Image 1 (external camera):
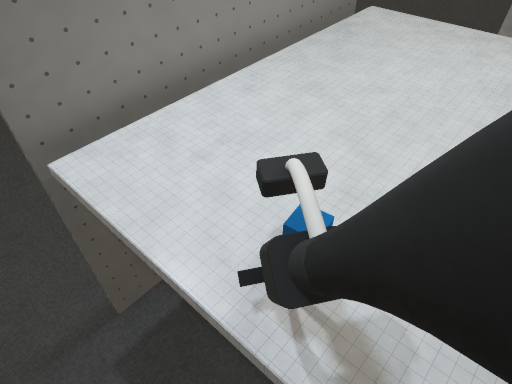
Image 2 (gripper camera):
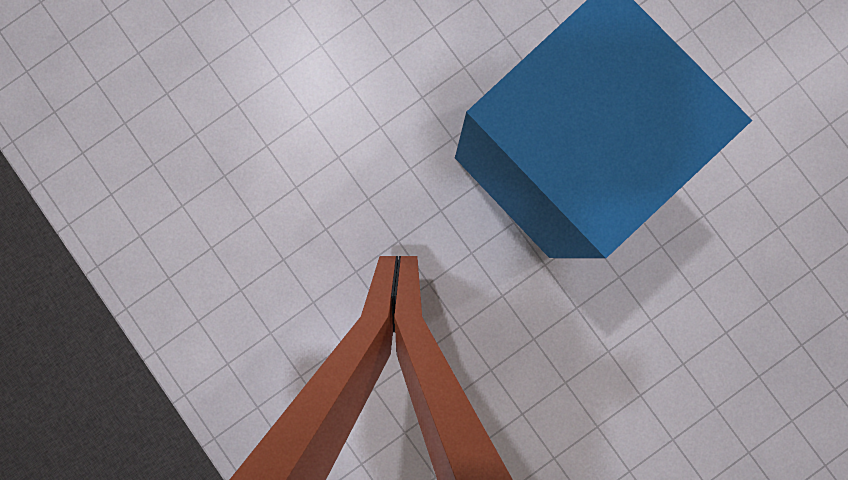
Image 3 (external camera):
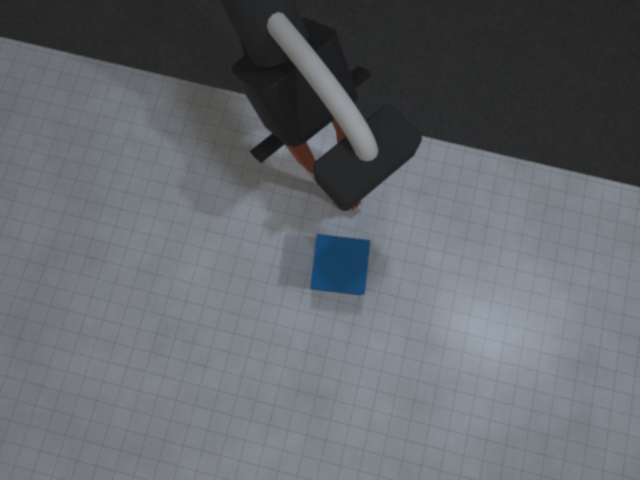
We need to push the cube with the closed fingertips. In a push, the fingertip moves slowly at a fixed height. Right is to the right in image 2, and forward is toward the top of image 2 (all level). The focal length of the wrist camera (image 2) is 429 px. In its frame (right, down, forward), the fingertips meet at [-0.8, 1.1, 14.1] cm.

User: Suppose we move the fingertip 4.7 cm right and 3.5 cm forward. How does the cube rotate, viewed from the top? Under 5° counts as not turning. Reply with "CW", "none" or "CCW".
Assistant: none

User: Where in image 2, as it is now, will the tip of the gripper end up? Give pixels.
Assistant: [540, 167]

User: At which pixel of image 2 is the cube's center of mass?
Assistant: [574, 142]

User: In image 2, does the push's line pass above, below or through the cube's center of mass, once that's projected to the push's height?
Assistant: Through it
